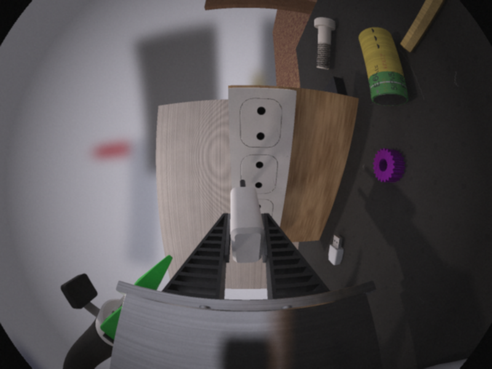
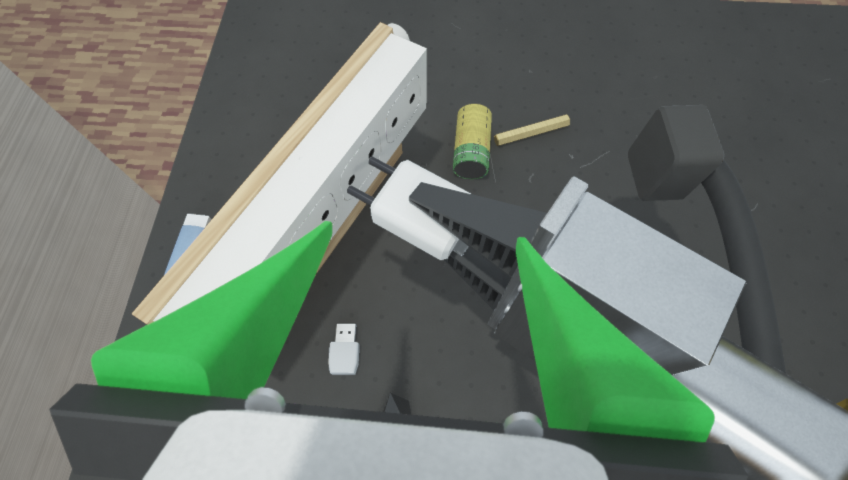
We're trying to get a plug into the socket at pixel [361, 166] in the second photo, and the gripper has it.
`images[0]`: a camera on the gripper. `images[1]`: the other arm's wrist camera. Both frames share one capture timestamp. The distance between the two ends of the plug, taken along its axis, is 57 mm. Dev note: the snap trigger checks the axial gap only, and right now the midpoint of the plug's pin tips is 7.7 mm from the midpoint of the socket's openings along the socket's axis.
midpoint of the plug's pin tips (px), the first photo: [242, 191]
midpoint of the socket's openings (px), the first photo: [259, 175]
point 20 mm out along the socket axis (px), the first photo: [260, 189]
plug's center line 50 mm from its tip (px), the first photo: [246, 239]
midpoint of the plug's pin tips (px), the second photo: [359, 174]
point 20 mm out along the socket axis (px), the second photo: [394, 183]
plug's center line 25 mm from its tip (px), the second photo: [403, 198]
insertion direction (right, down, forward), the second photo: [-0.87, -0.46, 0.20]
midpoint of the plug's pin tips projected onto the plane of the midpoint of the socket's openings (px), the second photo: [346, 167]
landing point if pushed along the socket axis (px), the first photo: [242, 186]
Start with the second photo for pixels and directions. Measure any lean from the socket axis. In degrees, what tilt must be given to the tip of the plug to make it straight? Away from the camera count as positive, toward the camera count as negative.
+3°
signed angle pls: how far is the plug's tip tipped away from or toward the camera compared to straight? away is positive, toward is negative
-3°
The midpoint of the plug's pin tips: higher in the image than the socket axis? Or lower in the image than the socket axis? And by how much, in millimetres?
lower, 3.9 mm
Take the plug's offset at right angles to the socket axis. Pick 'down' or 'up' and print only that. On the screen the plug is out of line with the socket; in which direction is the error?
down
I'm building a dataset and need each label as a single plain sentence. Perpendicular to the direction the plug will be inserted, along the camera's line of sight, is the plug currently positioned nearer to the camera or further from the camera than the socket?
It is positioned nearer to the camera.
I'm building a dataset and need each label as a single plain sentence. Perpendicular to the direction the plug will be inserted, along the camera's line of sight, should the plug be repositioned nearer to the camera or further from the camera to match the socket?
It should be repositioned further from the camera.
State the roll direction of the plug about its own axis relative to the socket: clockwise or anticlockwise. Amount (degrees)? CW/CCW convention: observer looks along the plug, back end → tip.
0°
